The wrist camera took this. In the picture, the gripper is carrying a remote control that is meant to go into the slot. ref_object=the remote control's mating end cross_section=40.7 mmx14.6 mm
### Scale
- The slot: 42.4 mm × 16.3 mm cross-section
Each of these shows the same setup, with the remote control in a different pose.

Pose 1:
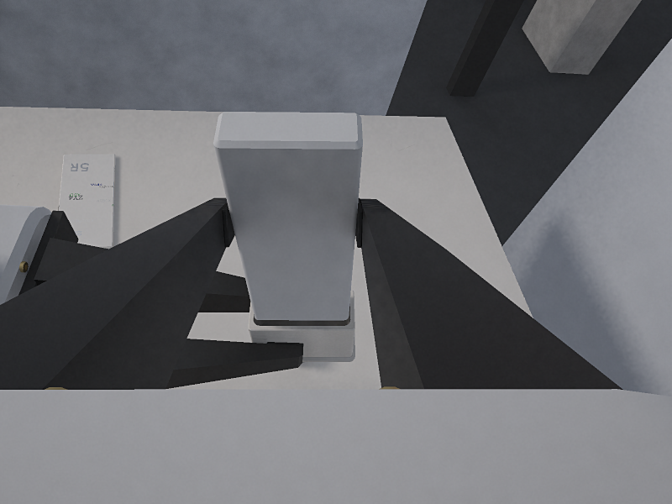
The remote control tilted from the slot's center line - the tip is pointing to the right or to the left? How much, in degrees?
0°
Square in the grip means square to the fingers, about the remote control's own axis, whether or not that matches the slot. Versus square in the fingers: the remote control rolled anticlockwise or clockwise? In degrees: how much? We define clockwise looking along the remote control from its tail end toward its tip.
0°
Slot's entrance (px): (302, 309)
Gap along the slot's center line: 0.21 cm

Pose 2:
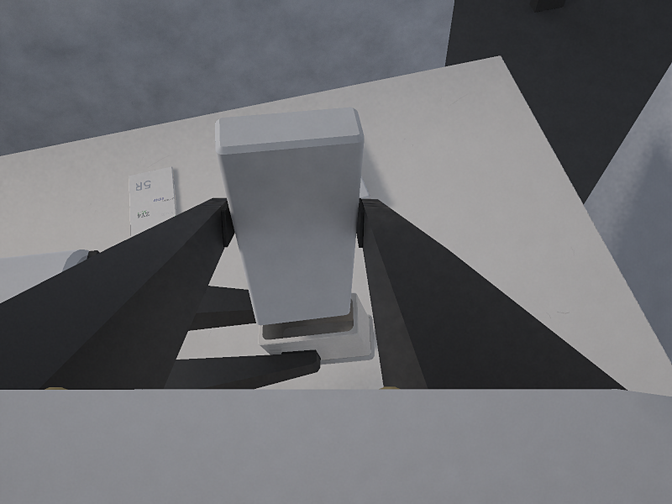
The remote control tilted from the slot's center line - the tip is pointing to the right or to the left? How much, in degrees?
15° left
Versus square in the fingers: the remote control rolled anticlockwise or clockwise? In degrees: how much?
8° anticlockwise
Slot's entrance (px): (307, 318)
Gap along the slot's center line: 0.78 cm

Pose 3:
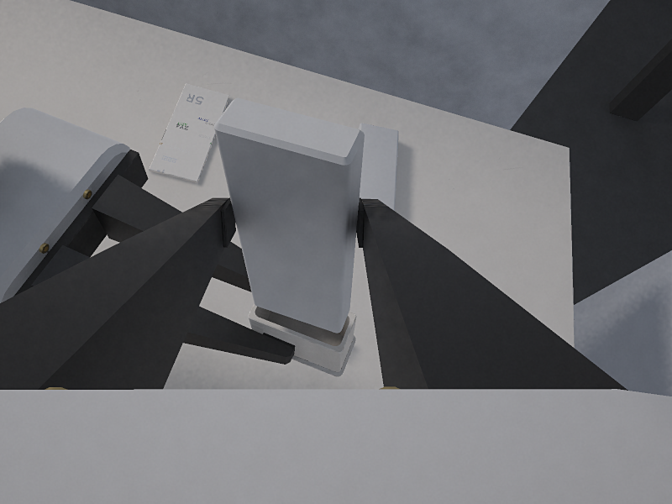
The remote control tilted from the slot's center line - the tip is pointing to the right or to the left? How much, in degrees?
0°
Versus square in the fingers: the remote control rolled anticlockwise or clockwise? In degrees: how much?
21° clockwise
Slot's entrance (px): (302, 315)
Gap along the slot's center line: 1.11 cm

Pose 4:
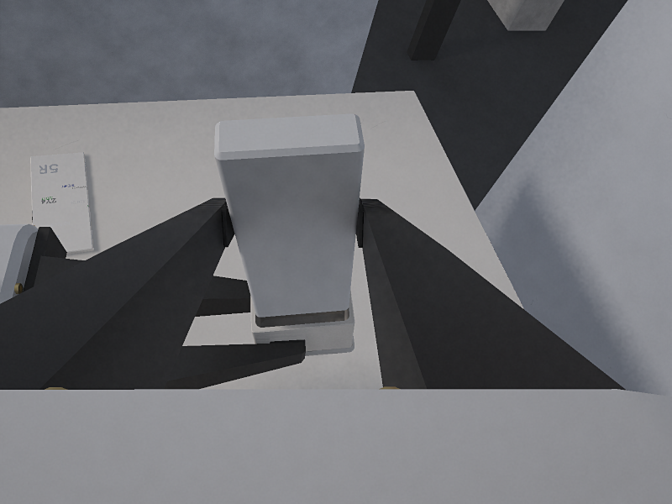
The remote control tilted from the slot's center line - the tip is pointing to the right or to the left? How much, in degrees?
0°
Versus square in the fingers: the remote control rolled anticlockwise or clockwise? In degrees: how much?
5° anticlockwise
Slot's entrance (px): (302, 307)
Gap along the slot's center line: 0.73 cm

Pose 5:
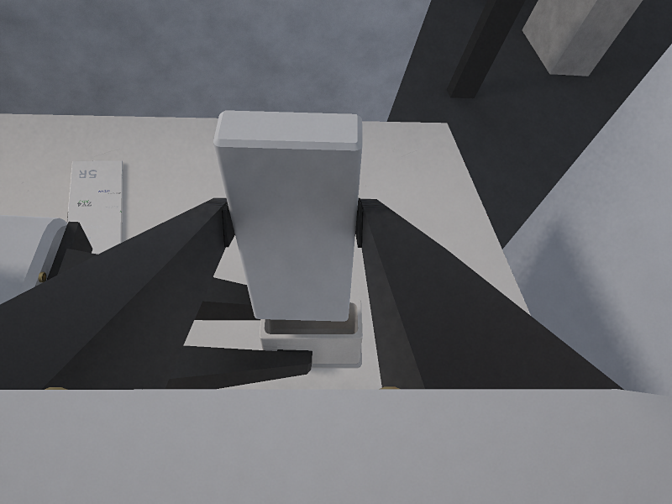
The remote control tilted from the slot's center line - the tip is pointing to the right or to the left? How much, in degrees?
0°
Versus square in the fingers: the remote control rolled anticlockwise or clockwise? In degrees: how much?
2° clockwise
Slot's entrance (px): (311, 318)
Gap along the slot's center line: 1.15 cm

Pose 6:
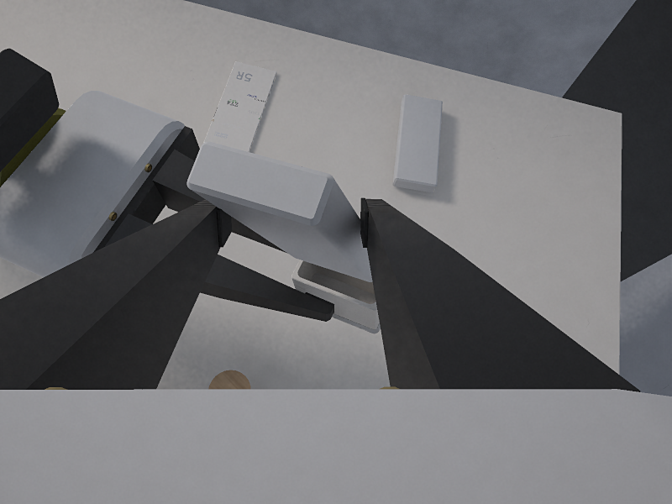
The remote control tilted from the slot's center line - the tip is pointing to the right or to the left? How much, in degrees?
11° right
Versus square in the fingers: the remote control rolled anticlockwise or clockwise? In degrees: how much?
20° clockwise
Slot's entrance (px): (340, 276)
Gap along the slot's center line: 2.37 cm
